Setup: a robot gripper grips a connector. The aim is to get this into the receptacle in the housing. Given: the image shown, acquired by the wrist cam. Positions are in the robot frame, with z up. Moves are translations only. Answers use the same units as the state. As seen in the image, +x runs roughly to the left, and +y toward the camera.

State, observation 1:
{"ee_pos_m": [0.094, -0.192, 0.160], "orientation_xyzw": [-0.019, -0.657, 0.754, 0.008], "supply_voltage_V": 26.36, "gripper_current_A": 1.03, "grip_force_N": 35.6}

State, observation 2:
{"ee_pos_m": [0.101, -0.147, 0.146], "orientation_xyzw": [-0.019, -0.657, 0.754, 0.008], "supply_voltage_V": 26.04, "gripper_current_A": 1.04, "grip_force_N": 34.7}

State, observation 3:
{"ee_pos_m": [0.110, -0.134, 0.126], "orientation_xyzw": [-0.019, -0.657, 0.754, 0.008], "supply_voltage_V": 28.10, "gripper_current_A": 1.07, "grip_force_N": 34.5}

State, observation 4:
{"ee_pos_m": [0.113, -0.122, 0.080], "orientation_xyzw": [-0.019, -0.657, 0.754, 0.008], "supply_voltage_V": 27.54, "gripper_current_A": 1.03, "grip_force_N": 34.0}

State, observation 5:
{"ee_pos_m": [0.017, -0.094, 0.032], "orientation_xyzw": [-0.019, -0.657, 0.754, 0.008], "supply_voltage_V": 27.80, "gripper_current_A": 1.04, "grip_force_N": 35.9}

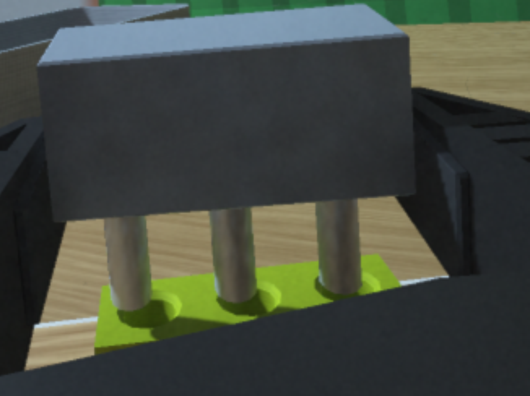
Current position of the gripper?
[0.017, -0.094, 0.032]
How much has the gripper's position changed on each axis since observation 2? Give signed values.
[-0.084, 0.053, -0.114]
